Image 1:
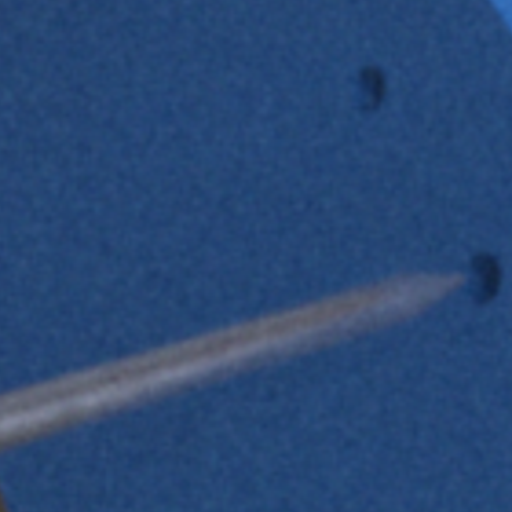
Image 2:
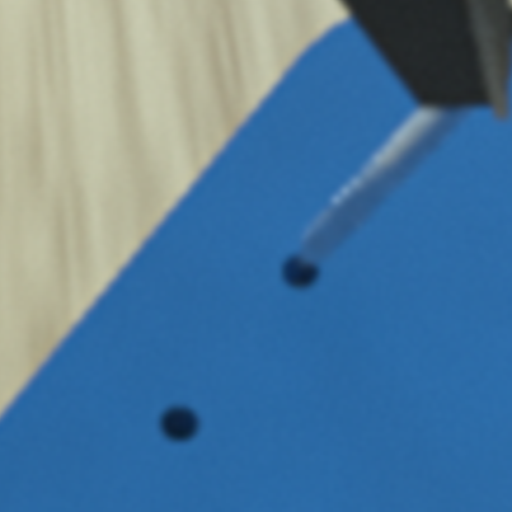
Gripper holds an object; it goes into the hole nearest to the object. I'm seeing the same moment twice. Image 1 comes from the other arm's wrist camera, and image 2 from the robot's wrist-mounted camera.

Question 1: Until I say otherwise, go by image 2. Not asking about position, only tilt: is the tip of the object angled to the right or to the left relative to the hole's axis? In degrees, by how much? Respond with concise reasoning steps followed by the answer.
Tip at x=300, y=263
30 mm back along its center line: x=429, y=128
If it were straight, that would be at x=308, y=95
The difference has a component of 122.7 px to the right
At about 13.65 px/mm, that's 122.7 / 13.65 = 9.0 mm
Its back end leans asin(9.0 / 30) = 17° that way, so its tip points to the left
Answer: 17° left
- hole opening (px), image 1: x=482, y=278
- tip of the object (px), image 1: x=463, y=278
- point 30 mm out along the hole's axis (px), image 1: x=76, y=256
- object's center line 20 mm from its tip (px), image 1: x=187, y=365
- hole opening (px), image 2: x=300, y=271
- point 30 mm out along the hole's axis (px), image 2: x=307, y=106
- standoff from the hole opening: 1.7 mm
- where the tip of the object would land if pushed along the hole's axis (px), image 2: x=300, y=271
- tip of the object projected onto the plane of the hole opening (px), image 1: x=482, y=279

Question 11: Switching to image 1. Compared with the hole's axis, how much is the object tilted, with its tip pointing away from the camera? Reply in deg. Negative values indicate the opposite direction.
-6

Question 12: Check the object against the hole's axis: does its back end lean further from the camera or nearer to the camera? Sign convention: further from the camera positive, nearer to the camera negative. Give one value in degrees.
6
